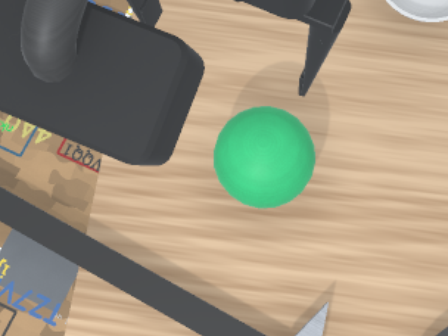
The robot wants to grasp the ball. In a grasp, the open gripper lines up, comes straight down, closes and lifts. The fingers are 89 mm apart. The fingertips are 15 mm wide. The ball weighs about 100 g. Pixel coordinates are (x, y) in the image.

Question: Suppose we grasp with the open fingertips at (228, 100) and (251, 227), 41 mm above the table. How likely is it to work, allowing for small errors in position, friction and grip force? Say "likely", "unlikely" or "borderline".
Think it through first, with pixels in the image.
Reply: Way in: clear.
The fingers overlap it by 26 mm from their tips.
Width at the pads: 63 mm
Once gripped, the pads press on it about 20° from head-on.
Weight: about 100 g
Center of mass: (264, 157), 17 mm horizontally from the middle of where it's gripped
The pads can hold that.
Answer: likely
